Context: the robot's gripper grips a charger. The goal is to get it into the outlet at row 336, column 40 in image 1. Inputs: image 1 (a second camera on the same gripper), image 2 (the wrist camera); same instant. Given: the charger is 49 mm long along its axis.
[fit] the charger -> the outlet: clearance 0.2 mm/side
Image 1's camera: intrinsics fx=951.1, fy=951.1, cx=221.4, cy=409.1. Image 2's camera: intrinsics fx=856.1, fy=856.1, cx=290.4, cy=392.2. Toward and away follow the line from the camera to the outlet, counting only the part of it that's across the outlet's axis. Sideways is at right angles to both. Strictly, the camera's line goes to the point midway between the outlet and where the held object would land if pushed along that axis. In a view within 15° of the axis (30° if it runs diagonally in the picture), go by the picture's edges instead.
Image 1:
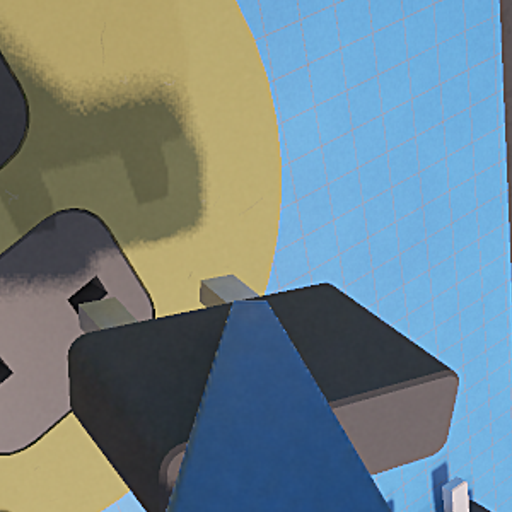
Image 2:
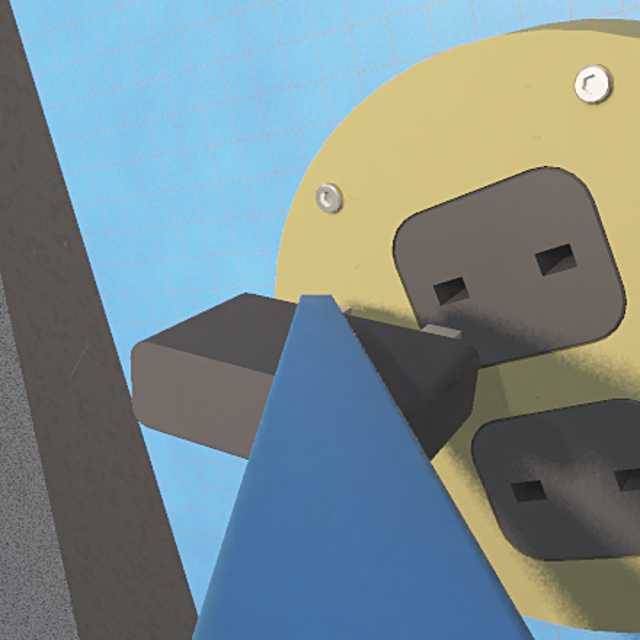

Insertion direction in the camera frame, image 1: [-0.56, -0.40, 0.72]
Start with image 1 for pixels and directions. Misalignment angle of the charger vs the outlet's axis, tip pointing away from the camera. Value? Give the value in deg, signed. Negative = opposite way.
0.2
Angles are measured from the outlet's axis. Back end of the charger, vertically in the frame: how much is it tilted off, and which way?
7.2°, down
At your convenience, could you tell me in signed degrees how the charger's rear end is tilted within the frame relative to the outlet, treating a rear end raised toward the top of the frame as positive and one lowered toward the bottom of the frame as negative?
-7.2°
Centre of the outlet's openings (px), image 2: [501, 276]
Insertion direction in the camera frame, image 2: [0.56, -0.40, 0.72]
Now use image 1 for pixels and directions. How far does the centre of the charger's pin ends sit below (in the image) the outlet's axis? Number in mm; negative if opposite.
-17
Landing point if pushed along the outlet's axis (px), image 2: [423, 300]
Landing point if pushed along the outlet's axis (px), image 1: [115, 272]
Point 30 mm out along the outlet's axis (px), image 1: [124, 404]
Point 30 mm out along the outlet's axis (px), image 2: [430, 332]
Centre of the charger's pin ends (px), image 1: [157, 298]
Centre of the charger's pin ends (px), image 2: [389, 324]
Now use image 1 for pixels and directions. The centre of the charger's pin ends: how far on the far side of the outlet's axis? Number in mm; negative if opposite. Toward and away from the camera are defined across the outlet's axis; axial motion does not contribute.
5
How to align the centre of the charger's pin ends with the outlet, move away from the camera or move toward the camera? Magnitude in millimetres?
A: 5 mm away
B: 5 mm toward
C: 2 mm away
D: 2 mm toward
B
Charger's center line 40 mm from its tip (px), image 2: [286, 398]
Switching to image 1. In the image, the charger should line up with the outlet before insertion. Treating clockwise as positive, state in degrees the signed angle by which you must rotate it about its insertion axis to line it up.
-28.4°
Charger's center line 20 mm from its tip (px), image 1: [214, 352]
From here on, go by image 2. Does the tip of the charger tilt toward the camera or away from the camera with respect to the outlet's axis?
Away
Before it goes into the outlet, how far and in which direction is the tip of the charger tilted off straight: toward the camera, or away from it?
7.2° away from the camera
